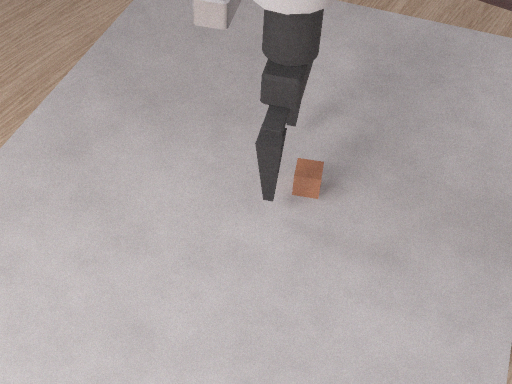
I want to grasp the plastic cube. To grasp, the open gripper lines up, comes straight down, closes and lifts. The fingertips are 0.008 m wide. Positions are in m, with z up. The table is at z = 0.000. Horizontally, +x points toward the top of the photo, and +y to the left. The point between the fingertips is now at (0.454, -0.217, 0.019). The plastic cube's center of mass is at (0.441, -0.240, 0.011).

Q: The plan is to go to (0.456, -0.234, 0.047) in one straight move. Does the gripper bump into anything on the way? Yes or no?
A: No
